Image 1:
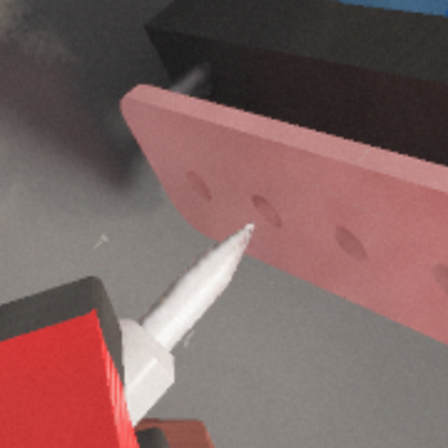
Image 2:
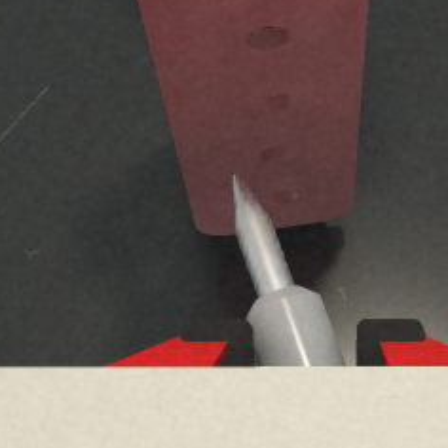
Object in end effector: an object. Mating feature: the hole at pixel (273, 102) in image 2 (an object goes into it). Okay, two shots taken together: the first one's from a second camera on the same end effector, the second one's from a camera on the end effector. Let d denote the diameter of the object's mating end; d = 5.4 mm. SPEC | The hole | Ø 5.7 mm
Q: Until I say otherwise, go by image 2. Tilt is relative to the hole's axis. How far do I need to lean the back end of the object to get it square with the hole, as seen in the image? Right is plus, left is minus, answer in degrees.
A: -10°

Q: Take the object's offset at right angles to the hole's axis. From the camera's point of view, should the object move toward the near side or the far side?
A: Toward the near side.

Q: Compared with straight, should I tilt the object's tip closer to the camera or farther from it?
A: Farther from the camera.

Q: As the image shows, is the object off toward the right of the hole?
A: No

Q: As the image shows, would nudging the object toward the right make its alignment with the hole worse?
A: No
